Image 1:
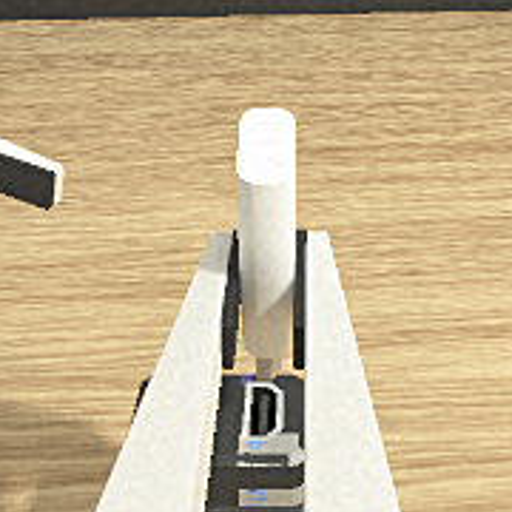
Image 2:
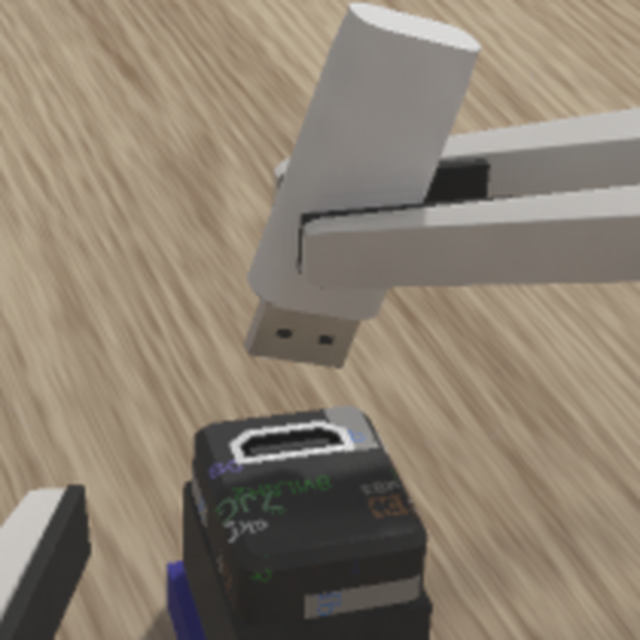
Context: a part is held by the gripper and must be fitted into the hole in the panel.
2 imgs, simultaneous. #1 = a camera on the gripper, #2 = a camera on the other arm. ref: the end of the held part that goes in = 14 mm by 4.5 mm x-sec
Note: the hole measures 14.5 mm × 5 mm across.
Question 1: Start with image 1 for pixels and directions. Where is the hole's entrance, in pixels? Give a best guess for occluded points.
[263, 410]

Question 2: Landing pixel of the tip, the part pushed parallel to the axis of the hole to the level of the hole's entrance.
[271, 410]

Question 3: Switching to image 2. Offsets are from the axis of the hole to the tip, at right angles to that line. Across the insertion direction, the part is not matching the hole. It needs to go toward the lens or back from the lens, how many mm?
Toward the lens, 1.4 mm.

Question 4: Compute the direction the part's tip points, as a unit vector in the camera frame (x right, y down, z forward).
[-0.37, 0.86, 0.35]

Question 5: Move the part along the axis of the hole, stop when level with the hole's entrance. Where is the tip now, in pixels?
[286, 435]

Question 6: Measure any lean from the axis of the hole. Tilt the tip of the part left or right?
Right

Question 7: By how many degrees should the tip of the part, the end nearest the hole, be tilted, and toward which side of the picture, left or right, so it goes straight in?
16° to the right

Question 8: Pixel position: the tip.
[291, 354]

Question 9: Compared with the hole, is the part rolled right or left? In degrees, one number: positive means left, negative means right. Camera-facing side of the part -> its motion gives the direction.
0

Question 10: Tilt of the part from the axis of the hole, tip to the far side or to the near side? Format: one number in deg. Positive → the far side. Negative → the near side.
-5

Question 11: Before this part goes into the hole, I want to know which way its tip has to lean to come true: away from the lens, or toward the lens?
Away from the lens

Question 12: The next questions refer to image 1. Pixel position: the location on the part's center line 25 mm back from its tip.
[268, 255]

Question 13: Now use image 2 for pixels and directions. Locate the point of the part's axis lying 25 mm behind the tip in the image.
[351, 196]

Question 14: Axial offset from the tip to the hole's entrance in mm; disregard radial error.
13.7 mm

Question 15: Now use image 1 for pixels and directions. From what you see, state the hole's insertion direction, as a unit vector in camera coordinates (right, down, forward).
[0.00, 0.93, 0.36]

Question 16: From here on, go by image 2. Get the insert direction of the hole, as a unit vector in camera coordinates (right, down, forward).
[-0.11, 0.87, 0.49]

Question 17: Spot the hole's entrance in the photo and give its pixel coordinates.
[290, 441]

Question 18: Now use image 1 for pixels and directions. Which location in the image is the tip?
[270, 349]

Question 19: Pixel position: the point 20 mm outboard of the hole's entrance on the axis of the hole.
[261, 320]
